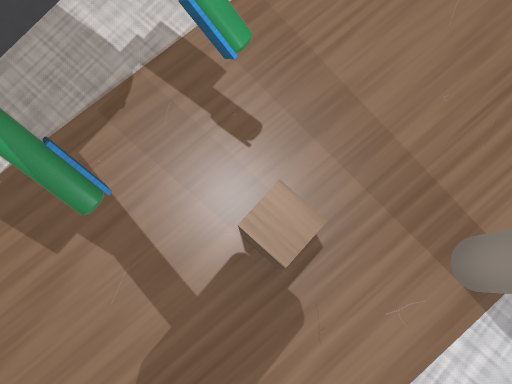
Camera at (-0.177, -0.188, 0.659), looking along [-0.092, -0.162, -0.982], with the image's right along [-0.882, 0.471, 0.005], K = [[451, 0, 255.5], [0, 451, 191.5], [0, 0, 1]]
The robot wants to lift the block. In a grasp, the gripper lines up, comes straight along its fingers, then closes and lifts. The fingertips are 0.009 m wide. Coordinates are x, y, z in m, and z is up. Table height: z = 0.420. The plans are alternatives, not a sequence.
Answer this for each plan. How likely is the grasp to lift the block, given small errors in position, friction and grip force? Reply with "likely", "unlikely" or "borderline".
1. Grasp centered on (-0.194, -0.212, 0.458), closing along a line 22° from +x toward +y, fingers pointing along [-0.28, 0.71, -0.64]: likely
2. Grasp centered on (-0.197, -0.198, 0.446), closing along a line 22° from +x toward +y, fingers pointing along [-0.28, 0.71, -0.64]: likely
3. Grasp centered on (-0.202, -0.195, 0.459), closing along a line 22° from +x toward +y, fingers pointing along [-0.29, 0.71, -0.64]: likely
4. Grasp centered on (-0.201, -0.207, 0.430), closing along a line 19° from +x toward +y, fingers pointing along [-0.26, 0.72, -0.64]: likely
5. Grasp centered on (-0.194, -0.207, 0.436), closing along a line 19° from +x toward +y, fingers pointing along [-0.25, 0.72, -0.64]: likely
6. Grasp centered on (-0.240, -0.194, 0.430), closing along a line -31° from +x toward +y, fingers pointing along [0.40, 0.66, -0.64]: unlikely
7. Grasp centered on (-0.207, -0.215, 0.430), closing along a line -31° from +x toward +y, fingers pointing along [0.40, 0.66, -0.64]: unlikely
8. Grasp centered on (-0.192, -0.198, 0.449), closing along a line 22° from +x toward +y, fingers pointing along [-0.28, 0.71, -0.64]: likely
